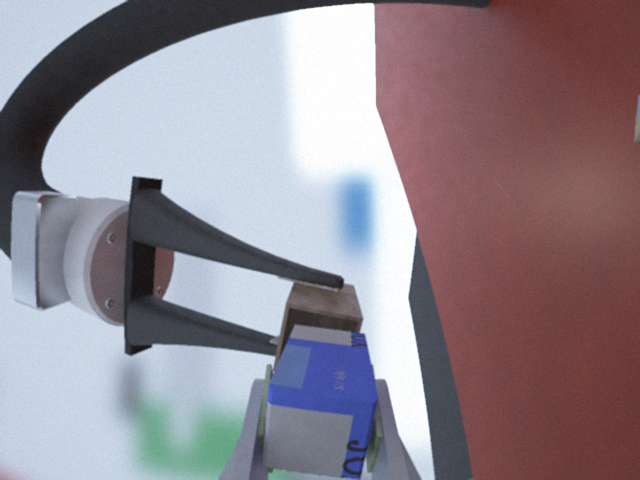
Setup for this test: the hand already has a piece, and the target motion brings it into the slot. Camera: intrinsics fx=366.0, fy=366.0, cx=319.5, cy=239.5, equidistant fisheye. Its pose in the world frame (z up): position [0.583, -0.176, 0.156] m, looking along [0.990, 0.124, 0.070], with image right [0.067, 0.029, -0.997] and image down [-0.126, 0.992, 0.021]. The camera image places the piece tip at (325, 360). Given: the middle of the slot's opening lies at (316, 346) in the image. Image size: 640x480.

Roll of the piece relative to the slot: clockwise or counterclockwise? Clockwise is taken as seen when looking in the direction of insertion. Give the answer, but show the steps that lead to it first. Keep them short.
Across its tip, its midline runs from (294, 356) to (356, 364)
Matched to the slot, that would run from (295, 353) to (356, 366)
So it's rolled about 5° counterclockwise
Final answer: Counterclockwise

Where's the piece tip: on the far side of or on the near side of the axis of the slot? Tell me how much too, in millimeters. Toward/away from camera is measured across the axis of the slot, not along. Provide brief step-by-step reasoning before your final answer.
Tip at (325, 360), slot at (316, 346)
Gap along the axis ≈ 8.6 mm
Pushed straight in, it lands at (325, 349)
Its miss has a component of 2.8 px to the far side
Scale that way ≈ 2.65 px/mm
Offset = 2.8 / 2.65 = 1.1 mm
Final answer: Far side, 1.1 mm

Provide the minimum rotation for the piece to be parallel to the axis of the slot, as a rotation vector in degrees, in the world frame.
[0, -2, -4]

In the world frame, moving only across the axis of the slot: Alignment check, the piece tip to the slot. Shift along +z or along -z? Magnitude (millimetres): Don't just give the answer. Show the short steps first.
Move right ≈ -3.1 mm, along [0.05, 0.06, -1.00]
Move to the far side ≈ -1.1 mm, along [0.00, 1.00, 0.06]
z: -3.1 × -1.0 + -1.1 × 0.06 = 3.0 mm
Final answer: +z, 3.0 mm

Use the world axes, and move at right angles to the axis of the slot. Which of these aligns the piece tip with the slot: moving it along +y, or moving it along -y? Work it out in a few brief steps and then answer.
Move right ≈ -3.1 mm, along [0.05, 0.06, -1.00]
Move to the far side ≈ -1.1 mm, along [0.00, 1.00, 0.06]
y: -3.1 × 0.06 + -1.1 × 1.0 = -1.3 mm
Final answer: -y

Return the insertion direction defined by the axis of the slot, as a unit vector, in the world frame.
[1.00, 0.00, 0.05]

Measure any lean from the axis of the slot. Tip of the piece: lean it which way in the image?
Left

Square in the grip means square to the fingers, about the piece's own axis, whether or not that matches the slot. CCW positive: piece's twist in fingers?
-7°

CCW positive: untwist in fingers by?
+7°

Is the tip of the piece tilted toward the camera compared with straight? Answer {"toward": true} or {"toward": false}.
{"toward": false}

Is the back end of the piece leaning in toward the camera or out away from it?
toward
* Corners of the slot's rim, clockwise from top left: (289, 307), (358, 321), (342, 381), (277, 368)
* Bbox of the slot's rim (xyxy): [277, 307, 358, 381]
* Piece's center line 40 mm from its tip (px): (318, 426)
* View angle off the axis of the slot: 24°
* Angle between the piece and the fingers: 28°
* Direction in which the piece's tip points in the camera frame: [0.06, -0.05, 1.00]
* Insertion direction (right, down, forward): [0.02, -0.12, 0.99]
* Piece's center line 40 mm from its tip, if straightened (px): (324, 436)
